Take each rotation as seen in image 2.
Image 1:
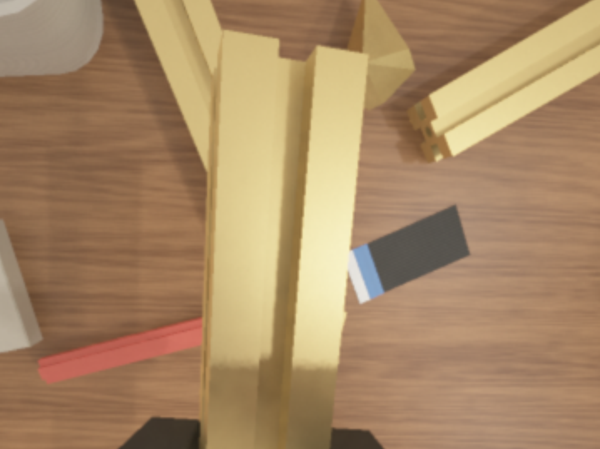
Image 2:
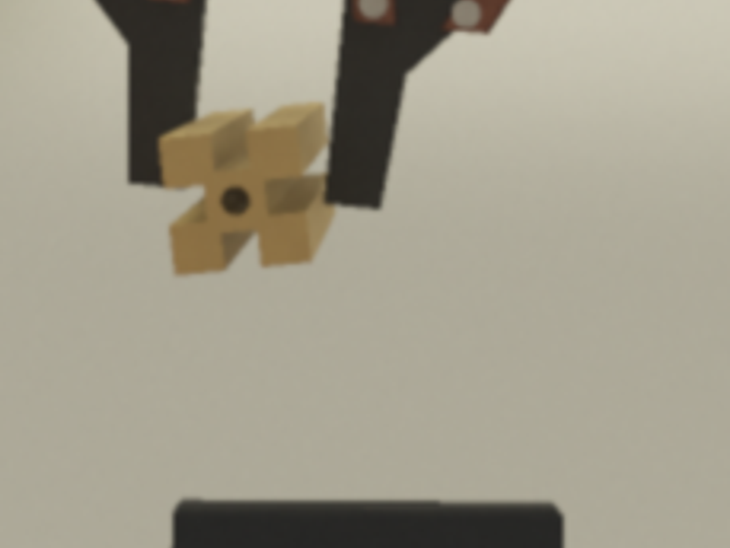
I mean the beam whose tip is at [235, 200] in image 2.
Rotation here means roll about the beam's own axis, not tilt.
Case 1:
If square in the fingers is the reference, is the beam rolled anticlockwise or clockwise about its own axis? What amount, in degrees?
12 deg anticlockwise
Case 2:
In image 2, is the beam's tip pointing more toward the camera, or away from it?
Toward
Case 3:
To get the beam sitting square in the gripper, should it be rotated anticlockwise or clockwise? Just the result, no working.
Clockwise
